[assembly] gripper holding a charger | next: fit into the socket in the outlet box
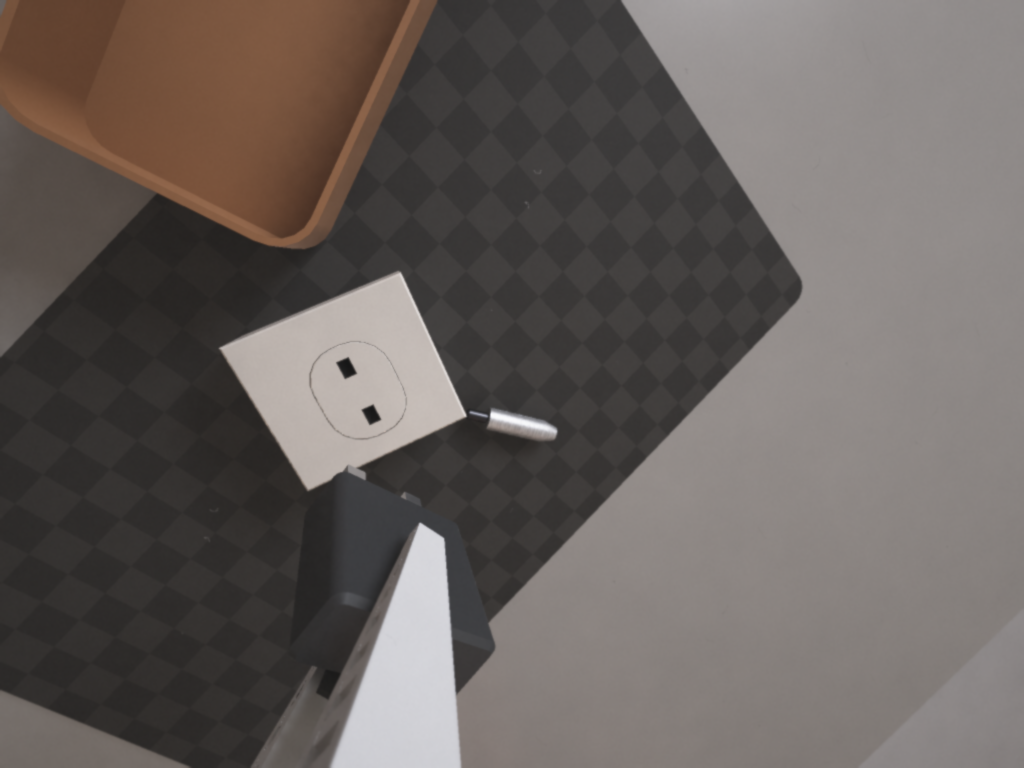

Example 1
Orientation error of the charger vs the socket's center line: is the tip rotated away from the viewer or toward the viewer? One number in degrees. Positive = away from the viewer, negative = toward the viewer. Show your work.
If it were straight, the charger would be seen about 26° from end-on
It's seen about 34° from end-on
Its back end leans 34 - 26 = 8° away from the viewer, so its tip points toward the viewer
So: -8

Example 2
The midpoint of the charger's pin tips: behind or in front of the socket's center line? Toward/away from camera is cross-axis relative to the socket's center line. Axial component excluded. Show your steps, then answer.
Tip at (381, 485), socket at (359, 391)
Gap along the axis ≈ 45.7 mm
Pushed straight in, it lands at (382, 438)
Its miss has a component of 45.0 px away from the viewer
Scale that way ≈ 2.29 px/mm
Offset = 45.0 / 2.29 = 19.7 mm
So: Behind

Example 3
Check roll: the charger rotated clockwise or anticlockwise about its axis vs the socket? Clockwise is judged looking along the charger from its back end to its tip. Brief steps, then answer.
Across its tip, its midline runs from (344, 468) to (416, 502)
Matched to the socket, that would run from (362, 454) to (399, 515)
So it's rolled about 30° anticlockwise
So: Anticlockwise

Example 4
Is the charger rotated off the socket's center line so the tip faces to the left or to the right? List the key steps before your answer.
Tip at (381, 485)
30 mm back along its center line: (388, 546)
If it were straight, that would be at (381, 533)
The difference has a component of 8.9 px to the right
At about 3.69 px/mm, that's 8.9 / 3.69 = 2.4 mm
Its back end leans asin(2.4 / 30) = 5° that way, so its tip points to the left
So: Left

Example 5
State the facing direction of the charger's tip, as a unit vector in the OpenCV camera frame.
[-0.30, -0.38, 0.87]
